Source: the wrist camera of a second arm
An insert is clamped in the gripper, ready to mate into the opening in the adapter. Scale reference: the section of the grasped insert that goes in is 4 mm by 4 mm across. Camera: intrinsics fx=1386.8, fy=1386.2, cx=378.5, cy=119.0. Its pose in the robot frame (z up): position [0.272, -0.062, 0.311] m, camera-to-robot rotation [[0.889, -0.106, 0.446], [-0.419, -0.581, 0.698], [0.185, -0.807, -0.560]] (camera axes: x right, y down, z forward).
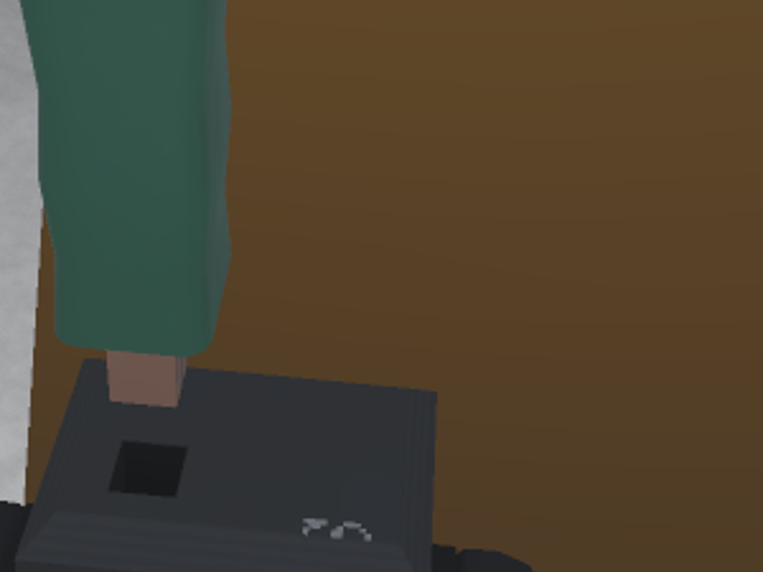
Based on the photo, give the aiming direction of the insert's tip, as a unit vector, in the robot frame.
[0.13, -0.01, -0.99]

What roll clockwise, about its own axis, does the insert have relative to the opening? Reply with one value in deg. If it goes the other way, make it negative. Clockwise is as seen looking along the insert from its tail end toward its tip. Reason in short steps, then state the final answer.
Across its tip, its midline runs from [117, 377] to [182, 383]
Matched to the opening, that would run from [117, 377] to [182, 383]
So it's rolled about 0°
=> 0

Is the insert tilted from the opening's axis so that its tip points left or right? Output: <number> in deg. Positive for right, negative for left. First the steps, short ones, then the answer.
Tip at [150, 380]
20 mm back along its center line: [137, 116]
If it were straight, that would be at [142, 101]
The difference has a component of 5.5 px left
At about 19.53 px/mm, that's 5.5 / 19.53 = 0.3 mm
Its tail end leans asin(0.3 / 20) = 1° that way, so its tip points right
=> +1

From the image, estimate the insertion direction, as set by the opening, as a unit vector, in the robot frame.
[0.09, -0.07, -0.99]

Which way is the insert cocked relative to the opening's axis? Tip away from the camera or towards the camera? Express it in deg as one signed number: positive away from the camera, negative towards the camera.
+4

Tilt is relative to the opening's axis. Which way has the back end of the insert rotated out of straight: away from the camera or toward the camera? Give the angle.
Toward the camera, 4°

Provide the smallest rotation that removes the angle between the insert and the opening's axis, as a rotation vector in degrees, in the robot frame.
[-3, 2, 0]

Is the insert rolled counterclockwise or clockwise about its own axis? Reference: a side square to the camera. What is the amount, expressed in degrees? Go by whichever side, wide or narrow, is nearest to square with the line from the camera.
13° clockwise

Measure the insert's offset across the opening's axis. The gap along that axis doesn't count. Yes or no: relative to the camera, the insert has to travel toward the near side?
No

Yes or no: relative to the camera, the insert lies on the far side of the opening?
No

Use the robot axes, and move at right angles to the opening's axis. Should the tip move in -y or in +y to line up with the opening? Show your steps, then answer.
Move right ≈ -0.2 mm, along [0.95, -0.28, 0.11]
Move away from the camera ≈ 1.6 mm, along [0.28, 0.96, -0.04]
y: -0.2 × -0.28 + 1.6 × 0.96 = 1.6 mm
=> +y

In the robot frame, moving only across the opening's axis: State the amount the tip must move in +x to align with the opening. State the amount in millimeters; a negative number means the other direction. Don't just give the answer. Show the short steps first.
Move right ≈ -0.2 mm, along [0.95, -0.28, 0.11]
Move away from the camera ≈ 1.6 mm, along [0.28, 0.96, -0.04]
x: -0.2 × 0.95 + 1.6 × 0.28 = 0.3 mm
=> +0.3
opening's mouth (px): [148, 468]
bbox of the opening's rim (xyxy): [108, 440, 186, 496]
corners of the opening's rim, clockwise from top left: [123, 440], [186, 447], [175, 496], [108, 490]
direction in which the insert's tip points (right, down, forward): [-0.07, 0.79, 0.61]
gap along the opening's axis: 9.3 mm
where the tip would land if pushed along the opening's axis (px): [152, 486]
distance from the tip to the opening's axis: 1.6 mm
